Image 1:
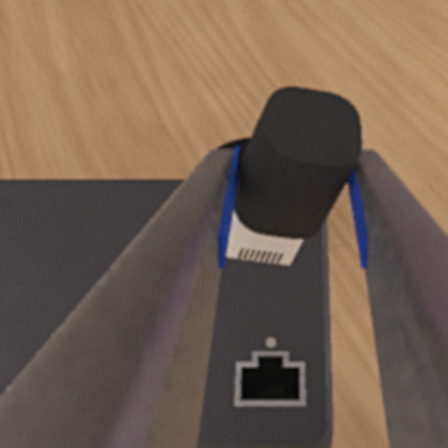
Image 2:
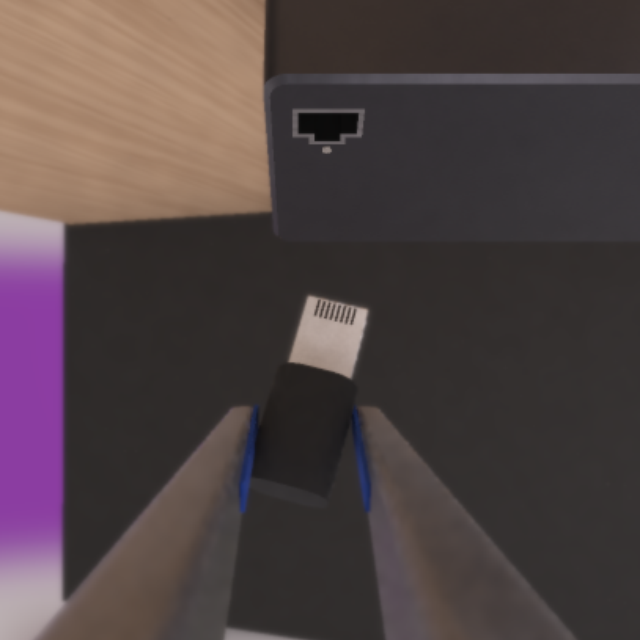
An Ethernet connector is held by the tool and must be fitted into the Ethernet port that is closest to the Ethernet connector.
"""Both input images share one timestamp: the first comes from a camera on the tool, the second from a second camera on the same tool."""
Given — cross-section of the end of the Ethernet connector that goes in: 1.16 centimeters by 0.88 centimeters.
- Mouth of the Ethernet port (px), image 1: (270, 383)
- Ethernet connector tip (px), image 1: (257, 244)
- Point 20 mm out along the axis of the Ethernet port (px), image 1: (268, 340)
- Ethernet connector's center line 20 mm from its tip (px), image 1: (286, 184)
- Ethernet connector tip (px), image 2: (337, 309)
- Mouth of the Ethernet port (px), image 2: (327, 123)
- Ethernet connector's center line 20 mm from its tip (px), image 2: (310, 405)
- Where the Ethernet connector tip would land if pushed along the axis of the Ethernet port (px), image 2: (334, 155)
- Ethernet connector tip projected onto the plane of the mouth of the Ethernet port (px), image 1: (262, 331)
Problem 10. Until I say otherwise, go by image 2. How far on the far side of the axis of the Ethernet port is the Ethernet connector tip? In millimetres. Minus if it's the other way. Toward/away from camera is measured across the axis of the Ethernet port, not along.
11.0
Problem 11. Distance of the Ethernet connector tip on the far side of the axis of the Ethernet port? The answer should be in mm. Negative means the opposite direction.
11.0
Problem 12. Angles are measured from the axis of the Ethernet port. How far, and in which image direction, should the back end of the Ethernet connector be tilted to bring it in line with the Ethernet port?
15° to the right
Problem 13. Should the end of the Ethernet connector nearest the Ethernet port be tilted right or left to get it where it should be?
left
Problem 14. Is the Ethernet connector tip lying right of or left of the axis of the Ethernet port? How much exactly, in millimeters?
1.3 mm right
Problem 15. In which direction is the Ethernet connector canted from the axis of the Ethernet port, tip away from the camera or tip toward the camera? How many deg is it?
1° away
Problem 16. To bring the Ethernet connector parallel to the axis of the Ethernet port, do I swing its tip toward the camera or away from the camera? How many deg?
1° toward
